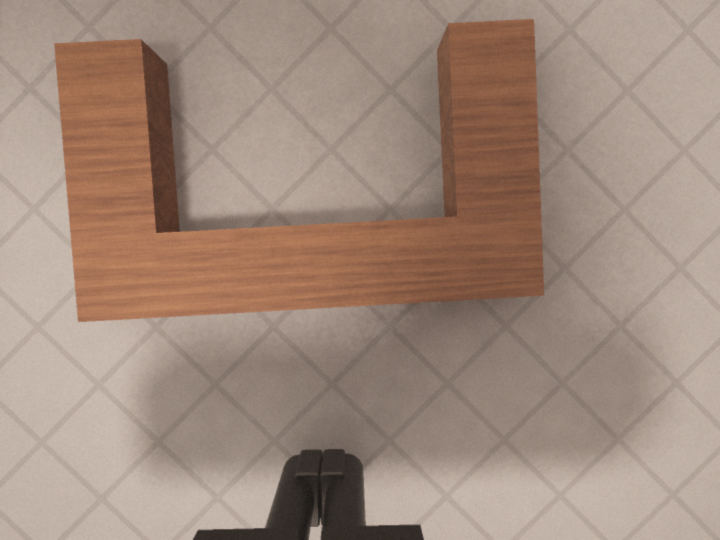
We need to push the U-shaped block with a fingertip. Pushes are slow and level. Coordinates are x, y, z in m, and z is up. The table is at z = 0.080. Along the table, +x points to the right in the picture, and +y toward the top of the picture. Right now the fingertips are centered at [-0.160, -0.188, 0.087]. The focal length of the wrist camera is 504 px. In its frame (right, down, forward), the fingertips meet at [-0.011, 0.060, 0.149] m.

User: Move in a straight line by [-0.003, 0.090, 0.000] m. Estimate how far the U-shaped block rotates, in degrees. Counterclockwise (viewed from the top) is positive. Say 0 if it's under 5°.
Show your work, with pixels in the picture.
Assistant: The push goes from [323, 473] to [310, 167].
In the picture, it goes mostly up.
The center of mass is at [309, 208].
The push's line passes through the center of mass.
Pushing up, through the center of mass, slides it with almost no turn.
Answer: 0

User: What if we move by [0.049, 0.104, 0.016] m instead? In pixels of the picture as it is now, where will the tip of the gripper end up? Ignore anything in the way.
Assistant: [508, 101]
